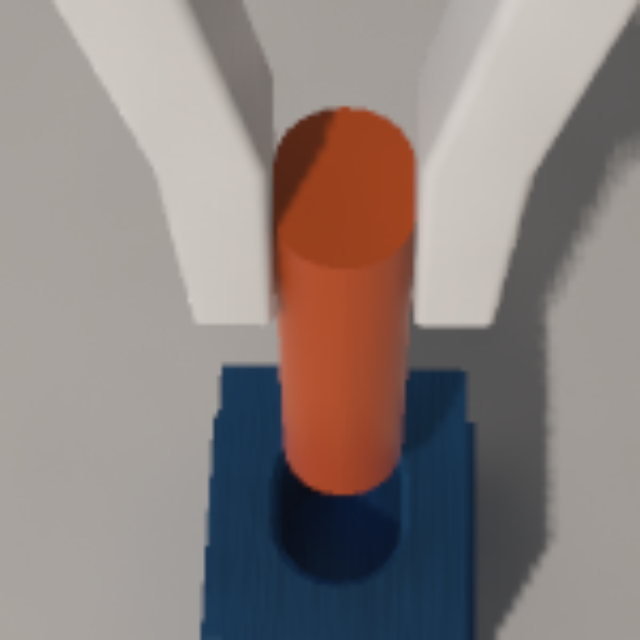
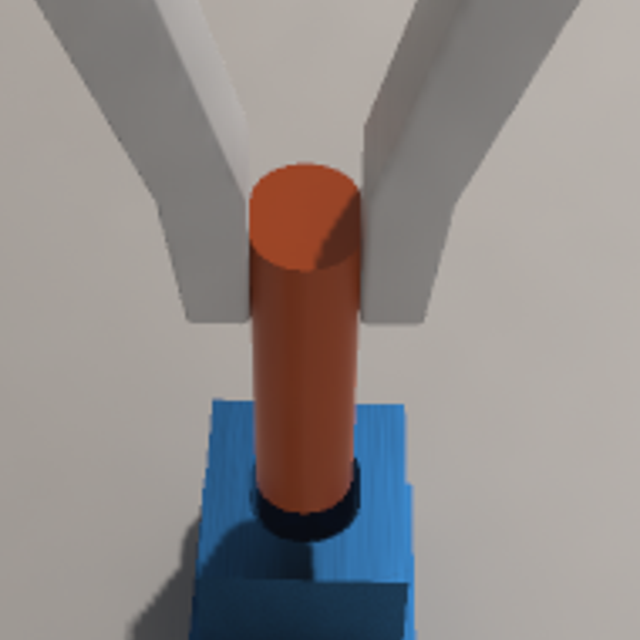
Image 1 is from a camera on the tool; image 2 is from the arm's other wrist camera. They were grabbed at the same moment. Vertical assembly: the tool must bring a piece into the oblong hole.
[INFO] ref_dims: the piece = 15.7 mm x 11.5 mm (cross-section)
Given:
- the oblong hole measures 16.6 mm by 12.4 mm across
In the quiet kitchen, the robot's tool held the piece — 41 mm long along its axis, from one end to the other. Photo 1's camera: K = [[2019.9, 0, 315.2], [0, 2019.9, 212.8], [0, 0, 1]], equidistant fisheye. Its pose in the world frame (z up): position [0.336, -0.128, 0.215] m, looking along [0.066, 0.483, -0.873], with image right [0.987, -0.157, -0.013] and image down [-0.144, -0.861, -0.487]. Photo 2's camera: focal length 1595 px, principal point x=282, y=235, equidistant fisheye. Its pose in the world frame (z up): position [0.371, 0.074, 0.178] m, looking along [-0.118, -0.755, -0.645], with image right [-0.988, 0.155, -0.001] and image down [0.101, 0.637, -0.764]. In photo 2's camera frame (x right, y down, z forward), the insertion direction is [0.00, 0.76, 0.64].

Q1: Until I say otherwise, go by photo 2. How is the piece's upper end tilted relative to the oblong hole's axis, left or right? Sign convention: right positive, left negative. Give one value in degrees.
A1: 0
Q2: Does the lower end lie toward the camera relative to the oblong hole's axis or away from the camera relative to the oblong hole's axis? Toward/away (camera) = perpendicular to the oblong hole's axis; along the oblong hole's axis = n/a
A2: toward
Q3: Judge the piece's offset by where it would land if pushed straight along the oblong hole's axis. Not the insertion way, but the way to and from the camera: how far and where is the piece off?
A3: 4 mm too close to the camera
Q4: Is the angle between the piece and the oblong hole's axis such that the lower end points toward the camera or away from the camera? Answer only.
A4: away
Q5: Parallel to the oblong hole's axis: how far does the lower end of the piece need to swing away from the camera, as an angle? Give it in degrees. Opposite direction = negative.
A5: -4
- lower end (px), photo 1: x=343, y=422
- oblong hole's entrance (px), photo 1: x=340, y=501
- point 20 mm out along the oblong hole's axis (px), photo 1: x=339, y=423
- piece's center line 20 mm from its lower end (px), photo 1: x=343, y=317
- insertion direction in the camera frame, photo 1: [0.01, 0.49, 0.87]
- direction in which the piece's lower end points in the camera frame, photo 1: [0.01, 0.55, 0.83]
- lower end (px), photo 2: x=304, y=460
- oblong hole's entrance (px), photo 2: x=305, y=486
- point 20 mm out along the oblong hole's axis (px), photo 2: x=307, y=375
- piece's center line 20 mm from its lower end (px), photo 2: x=304, y=350
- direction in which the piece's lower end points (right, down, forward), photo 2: [0.01, 0.71, 0.70]
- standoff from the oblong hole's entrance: 10 mm
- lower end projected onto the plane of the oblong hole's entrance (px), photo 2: x=303, y=513
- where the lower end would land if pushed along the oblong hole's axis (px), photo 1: x=343, y=461
